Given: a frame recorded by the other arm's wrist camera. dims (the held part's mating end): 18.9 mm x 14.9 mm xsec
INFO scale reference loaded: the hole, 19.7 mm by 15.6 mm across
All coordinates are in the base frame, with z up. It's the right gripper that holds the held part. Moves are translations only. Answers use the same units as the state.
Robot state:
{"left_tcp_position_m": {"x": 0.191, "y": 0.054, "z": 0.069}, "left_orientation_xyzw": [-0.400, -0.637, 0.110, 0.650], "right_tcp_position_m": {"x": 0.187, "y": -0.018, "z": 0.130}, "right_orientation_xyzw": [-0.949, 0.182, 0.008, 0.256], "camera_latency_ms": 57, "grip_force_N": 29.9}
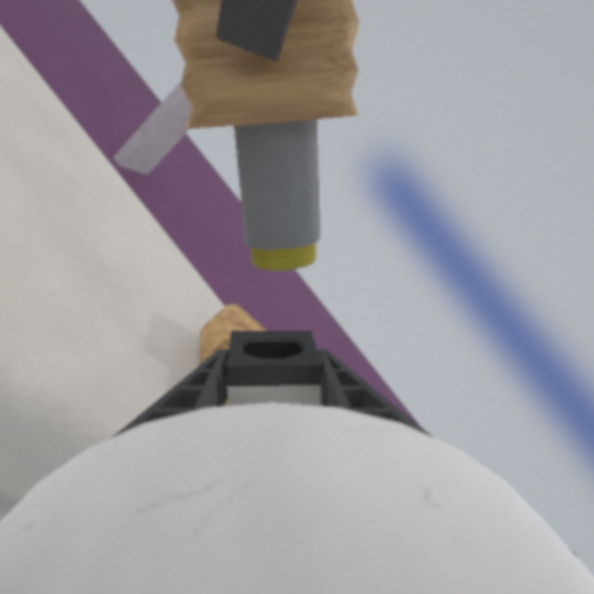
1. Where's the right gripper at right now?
{"x": 0.187, "y": -0.018, "z": 0.130}

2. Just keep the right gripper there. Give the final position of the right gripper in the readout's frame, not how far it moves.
{"x": 0.187, "y": -0.018, "z": 0.130}
